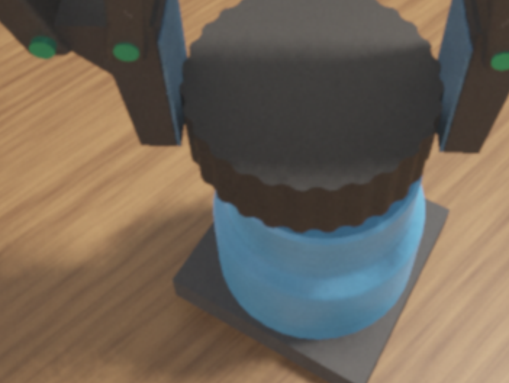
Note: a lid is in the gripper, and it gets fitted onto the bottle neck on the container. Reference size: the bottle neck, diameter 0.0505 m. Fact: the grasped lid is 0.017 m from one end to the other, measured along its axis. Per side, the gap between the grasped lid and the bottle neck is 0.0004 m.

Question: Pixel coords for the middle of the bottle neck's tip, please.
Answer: (322, 149)

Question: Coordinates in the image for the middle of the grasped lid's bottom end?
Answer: (310, 123)

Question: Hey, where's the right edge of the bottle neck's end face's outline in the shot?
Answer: (420, 155)

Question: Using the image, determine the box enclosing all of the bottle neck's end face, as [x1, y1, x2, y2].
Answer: [225, 75, 420, 237]

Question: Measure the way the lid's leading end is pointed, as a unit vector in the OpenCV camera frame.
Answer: [-0.02, 0.63, 0.77]

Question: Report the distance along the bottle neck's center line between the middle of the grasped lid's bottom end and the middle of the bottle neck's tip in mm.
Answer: 14 mm

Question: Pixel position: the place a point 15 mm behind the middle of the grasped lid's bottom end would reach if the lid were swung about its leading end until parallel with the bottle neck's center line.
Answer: (311, 82)

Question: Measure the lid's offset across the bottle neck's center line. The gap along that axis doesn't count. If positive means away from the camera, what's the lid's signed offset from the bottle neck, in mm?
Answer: -2 mm

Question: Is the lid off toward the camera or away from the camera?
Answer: toward the camera
